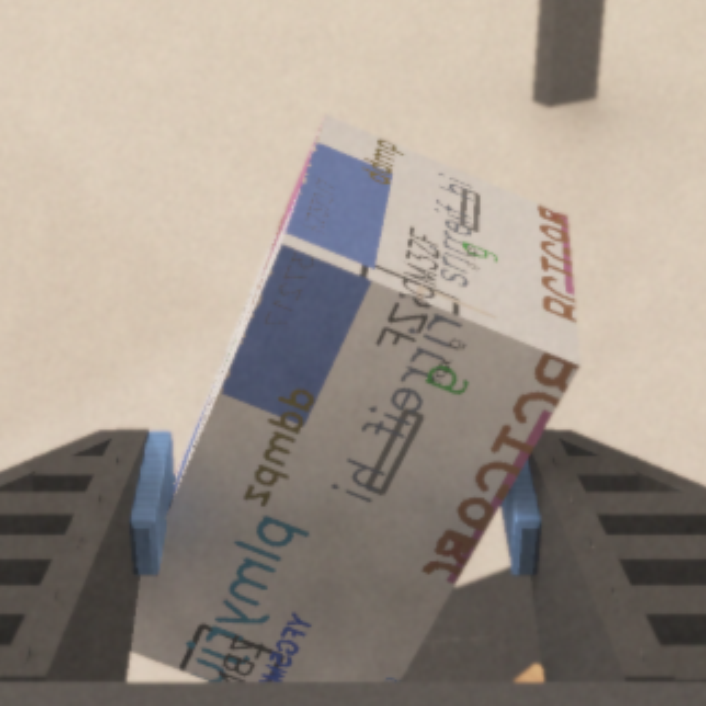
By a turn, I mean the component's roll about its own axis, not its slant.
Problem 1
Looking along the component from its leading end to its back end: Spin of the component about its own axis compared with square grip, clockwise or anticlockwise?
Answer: Anticlockwise

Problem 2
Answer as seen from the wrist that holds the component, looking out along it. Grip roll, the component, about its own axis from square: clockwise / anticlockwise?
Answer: Clockwise

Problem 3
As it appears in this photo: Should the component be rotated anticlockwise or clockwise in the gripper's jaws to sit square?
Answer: Anticlockwise

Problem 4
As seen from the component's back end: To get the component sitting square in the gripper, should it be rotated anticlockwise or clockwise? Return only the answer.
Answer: Anticlockwise
